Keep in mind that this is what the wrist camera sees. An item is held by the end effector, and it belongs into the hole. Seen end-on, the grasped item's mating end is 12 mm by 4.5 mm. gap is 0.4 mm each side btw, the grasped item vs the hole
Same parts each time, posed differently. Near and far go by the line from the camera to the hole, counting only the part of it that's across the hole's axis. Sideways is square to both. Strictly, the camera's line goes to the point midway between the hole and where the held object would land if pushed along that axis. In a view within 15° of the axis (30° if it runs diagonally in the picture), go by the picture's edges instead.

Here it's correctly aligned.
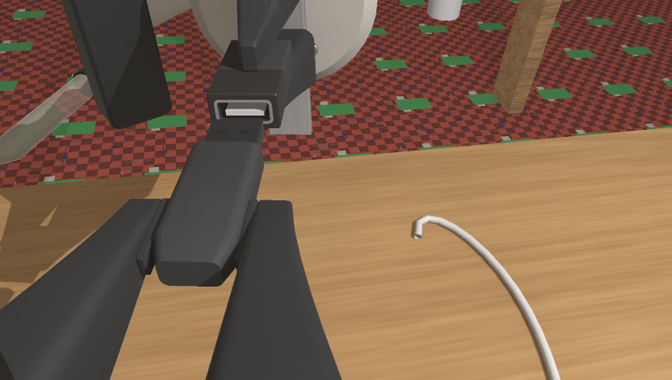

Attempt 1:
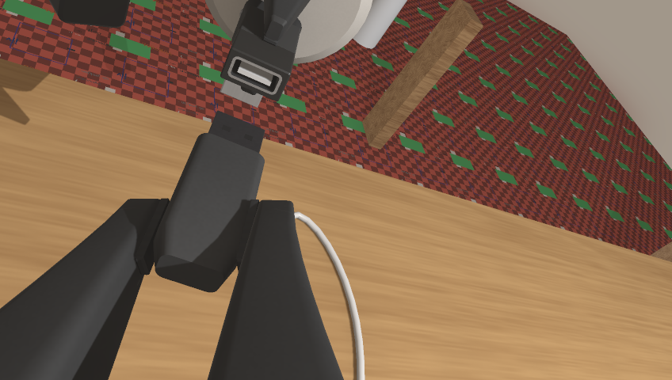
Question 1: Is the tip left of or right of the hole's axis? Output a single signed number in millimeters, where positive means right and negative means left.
0.1
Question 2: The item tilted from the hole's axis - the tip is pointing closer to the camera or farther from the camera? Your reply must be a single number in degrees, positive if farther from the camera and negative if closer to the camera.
0
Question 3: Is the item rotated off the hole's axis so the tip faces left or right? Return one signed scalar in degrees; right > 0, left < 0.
0
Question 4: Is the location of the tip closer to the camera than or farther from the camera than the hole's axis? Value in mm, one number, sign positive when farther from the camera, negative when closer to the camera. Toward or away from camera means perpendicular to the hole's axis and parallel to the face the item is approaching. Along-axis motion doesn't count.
-0.1

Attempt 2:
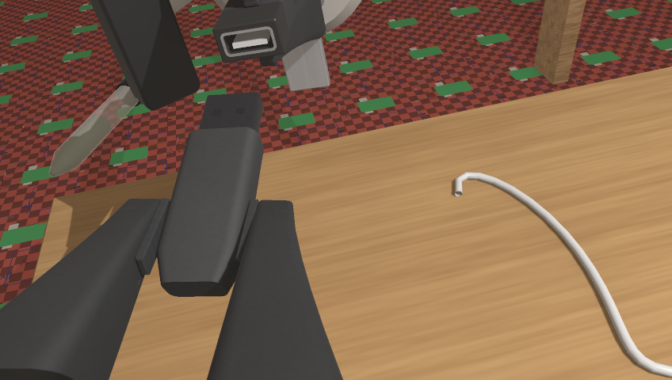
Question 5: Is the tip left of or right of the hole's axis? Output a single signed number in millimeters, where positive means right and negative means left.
2.1
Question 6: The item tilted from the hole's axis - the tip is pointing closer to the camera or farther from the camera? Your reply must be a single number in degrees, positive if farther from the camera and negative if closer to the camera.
-15
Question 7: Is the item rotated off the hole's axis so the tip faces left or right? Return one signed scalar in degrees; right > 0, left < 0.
-6
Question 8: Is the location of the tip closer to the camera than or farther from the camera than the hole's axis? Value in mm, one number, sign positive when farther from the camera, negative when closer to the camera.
0.7

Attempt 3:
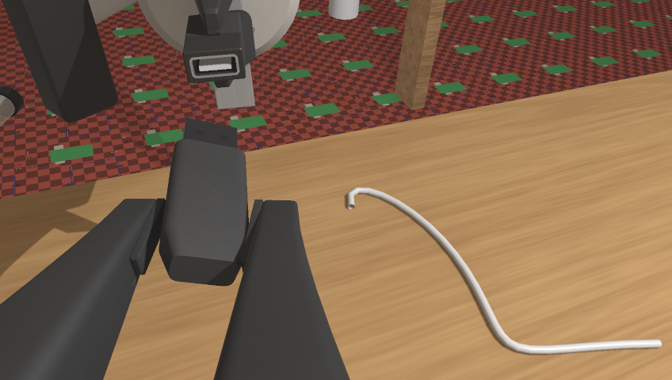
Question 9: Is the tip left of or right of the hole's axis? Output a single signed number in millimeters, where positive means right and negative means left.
-0.4
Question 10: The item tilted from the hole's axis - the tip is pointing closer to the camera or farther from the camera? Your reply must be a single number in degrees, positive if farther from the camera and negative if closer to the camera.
0
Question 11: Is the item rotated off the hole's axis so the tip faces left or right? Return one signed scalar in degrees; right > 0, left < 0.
0
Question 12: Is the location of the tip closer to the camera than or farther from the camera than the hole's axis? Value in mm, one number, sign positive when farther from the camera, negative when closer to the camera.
-2.4

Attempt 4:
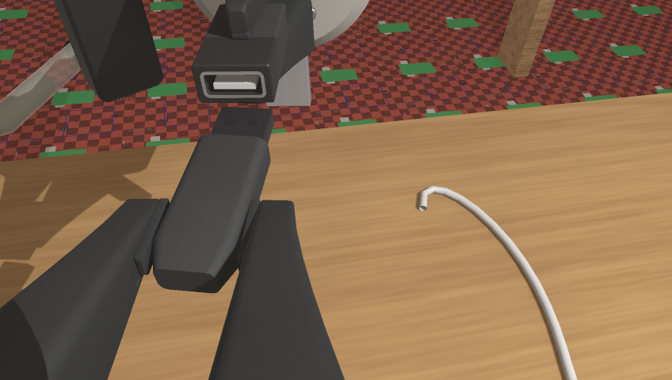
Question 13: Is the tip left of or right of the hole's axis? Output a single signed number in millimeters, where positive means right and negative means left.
5.1
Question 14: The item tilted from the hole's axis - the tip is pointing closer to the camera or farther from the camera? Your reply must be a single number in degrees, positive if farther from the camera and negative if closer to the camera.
-5
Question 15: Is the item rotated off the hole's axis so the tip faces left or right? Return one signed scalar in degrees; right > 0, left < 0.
3
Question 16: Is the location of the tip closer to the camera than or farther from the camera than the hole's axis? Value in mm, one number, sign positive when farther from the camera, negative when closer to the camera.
6.1

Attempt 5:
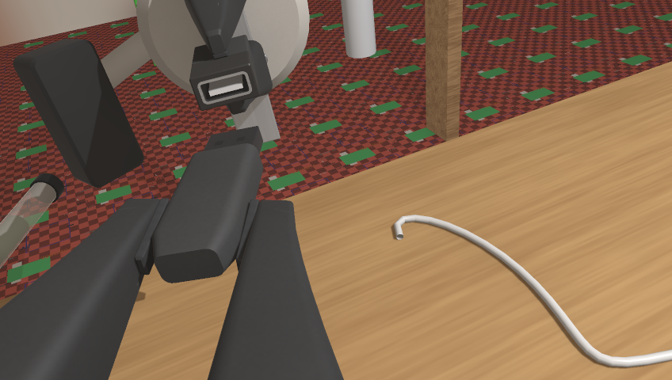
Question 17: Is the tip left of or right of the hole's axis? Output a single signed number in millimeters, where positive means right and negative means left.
2.7
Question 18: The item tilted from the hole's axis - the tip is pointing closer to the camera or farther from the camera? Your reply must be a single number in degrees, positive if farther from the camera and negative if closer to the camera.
-3
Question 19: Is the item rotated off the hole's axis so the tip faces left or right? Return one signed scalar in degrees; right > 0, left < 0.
11
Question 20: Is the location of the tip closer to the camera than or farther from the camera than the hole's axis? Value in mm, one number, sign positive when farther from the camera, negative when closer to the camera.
2.9
